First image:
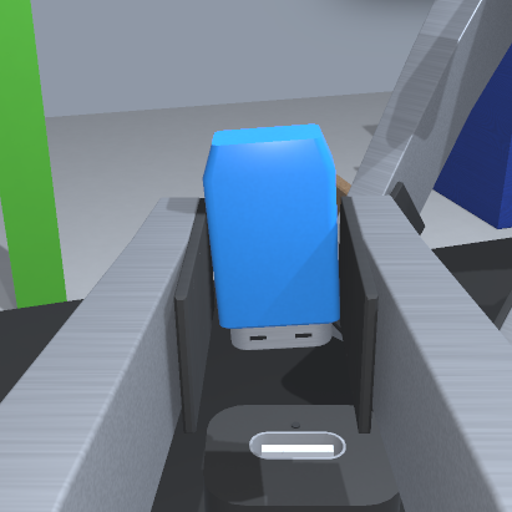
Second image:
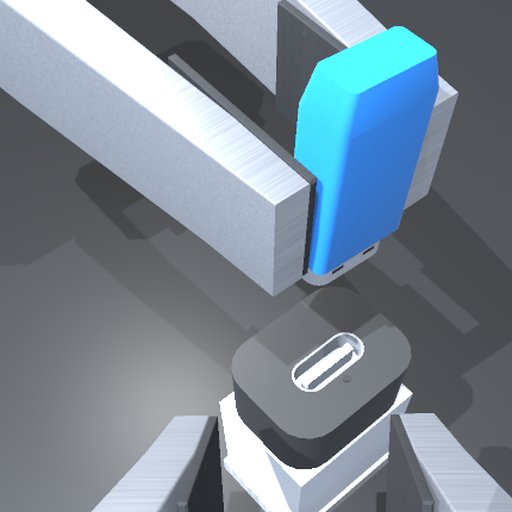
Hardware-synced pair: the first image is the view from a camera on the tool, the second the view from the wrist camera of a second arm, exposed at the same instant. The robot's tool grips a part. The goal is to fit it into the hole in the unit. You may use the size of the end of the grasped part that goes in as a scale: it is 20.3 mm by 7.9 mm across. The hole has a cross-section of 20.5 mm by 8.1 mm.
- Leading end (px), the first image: (281,338)
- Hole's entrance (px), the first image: (297,445)
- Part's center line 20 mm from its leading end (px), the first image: (274,249)
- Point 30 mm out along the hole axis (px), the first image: (301,330)
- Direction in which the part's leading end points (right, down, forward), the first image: [0.08, 0.90, 0.42]
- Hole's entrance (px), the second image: (328,361)
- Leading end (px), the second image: (338,258)
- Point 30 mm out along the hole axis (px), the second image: (339,286)
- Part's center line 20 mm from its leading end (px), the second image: (353,180)
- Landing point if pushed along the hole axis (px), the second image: (327,340)
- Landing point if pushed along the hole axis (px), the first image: (279,459)
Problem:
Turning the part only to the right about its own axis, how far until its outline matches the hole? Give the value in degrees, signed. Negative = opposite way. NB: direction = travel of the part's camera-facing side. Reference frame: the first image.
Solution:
1
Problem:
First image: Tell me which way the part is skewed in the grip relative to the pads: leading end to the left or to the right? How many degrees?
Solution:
3° right
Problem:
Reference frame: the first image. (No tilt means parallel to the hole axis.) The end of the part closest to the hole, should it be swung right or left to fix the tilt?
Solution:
It should be swung left.
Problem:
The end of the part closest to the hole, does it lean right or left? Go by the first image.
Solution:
It leans right.
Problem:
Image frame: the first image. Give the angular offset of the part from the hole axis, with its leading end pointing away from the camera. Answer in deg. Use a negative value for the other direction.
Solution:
1
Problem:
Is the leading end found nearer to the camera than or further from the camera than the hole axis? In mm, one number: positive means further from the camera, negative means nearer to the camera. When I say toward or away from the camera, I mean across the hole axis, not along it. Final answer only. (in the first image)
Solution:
-5.1
